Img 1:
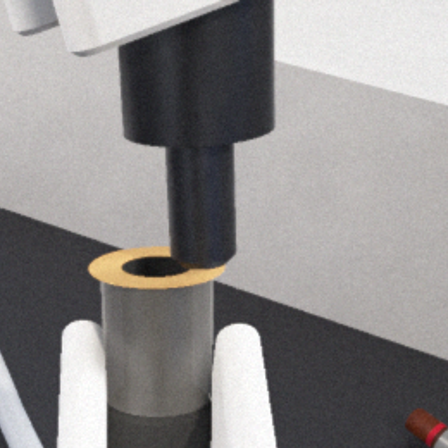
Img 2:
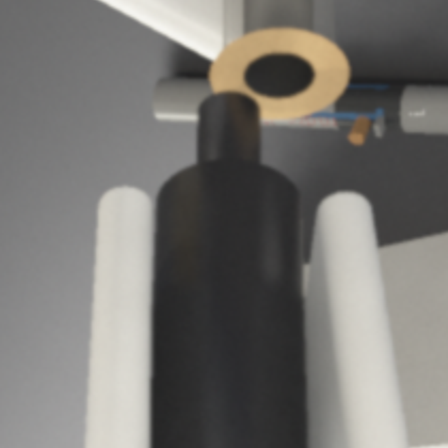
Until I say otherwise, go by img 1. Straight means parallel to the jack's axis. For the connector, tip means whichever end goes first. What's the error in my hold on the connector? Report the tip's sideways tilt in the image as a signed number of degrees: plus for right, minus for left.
2°

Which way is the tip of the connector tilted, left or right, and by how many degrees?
Right, 2 degrees

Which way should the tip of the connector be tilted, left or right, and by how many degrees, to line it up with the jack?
Left, 2 degrees

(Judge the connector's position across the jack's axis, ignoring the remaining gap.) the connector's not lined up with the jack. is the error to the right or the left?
to the right

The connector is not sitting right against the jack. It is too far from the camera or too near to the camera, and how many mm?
Too near to the camera, by 2.8 mm.
